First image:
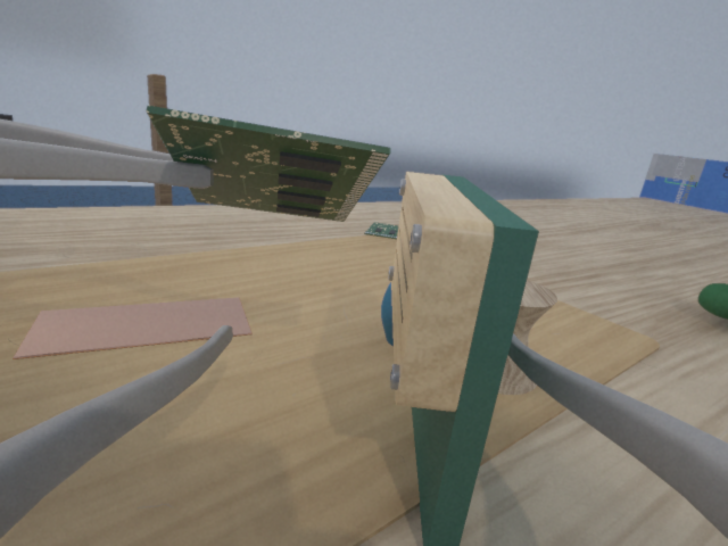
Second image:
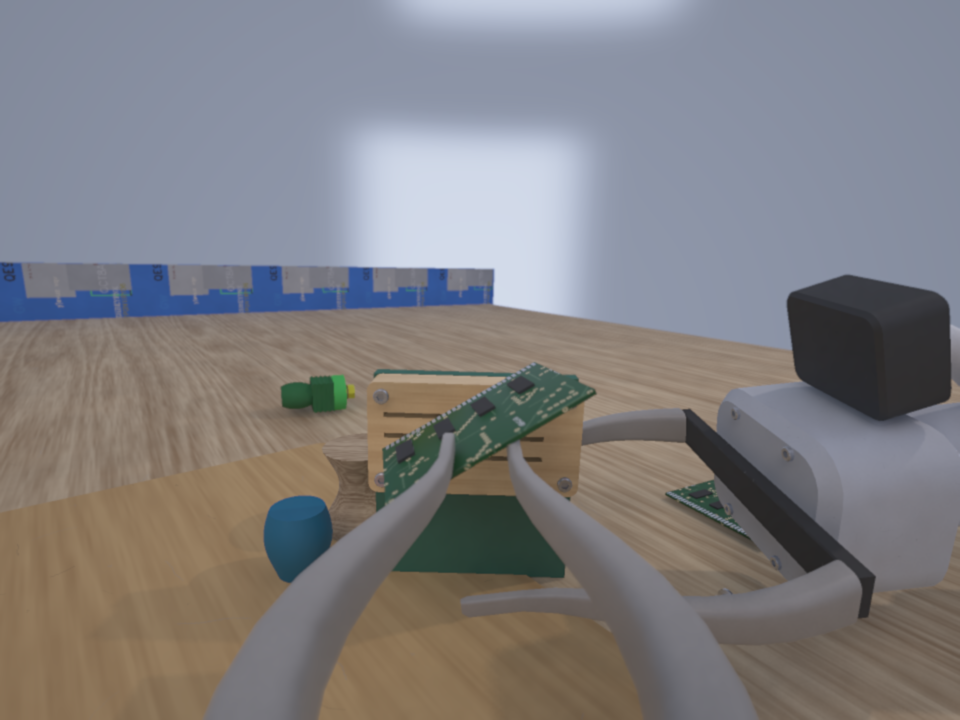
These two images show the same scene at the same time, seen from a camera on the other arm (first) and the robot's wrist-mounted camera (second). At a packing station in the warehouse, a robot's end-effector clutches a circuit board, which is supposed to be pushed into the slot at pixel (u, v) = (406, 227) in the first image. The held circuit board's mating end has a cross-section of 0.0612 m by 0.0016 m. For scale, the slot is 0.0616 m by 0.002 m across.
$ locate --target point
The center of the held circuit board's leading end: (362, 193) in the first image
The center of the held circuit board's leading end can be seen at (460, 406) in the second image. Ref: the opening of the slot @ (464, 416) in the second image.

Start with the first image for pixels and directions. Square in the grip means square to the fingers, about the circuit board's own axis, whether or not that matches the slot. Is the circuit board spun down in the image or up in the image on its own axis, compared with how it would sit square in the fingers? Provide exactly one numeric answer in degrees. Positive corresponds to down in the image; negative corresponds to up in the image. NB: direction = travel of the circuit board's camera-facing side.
-28

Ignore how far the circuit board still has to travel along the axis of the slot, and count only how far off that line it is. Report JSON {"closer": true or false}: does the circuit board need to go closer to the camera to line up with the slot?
{"closer": false}

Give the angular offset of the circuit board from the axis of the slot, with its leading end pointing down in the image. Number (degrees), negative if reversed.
2

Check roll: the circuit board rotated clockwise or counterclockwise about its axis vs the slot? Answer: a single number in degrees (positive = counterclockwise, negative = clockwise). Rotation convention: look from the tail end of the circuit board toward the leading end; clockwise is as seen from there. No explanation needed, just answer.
29

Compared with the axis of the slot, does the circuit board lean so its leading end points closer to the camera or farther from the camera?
farther

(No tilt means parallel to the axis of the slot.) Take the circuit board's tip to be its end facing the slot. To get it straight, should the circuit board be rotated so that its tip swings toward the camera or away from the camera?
Toward the camera
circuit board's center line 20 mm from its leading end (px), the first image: (294, 183)
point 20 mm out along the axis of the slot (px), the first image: (340, 220)
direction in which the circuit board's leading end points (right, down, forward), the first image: [0.97, 0.11, 0.20]
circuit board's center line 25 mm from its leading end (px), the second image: (474, 424)
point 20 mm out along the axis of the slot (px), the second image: (462, 434)
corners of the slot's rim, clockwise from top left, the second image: (385, 412), (543, 416), (543, 421), (385, 417)
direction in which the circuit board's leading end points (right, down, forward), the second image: [-0.20, -0.15, 0.97]
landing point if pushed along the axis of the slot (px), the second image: (462, 395)
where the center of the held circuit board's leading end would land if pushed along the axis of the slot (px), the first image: (409, 198)

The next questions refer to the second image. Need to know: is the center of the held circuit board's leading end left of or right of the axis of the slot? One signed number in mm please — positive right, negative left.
-1.8

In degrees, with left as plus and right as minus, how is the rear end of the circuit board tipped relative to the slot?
-11°

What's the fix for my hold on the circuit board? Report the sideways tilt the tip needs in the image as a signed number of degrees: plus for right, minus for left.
11°
